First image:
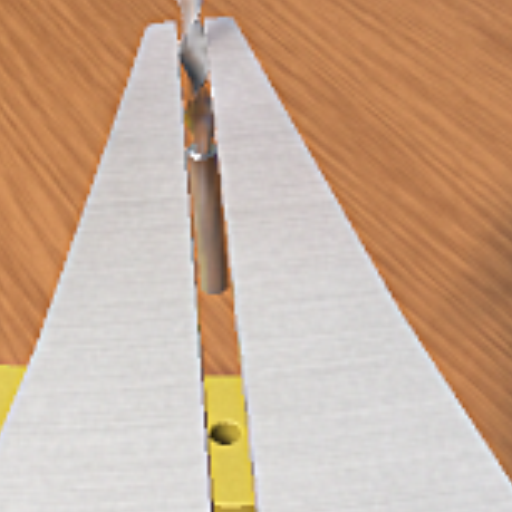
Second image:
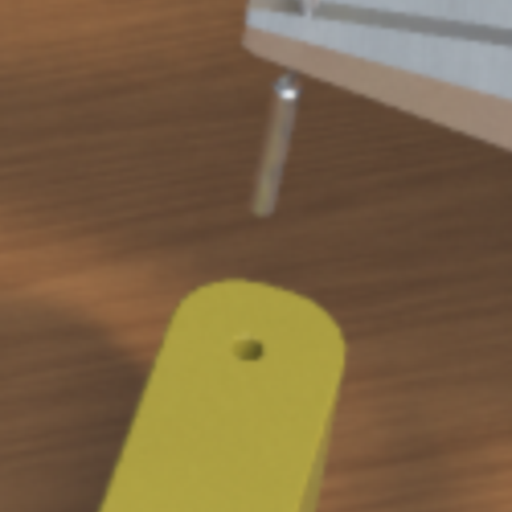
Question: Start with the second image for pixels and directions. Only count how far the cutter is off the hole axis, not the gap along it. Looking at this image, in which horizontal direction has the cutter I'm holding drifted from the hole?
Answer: To the left.
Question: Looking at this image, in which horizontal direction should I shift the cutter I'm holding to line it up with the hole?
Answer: To the right.
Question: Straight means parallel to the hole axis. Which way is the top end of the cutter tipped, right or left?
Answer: It's tipped right.
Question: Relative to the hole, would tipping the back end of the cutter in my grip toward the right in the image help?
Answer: No
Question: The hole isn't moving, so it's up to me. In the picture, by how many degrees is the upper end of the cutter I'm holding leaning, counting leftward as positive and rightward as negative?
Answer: -2.2°
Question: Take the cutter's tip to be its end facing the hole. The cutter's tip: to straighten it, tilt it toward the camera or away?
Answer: Toward, by 1.5°.
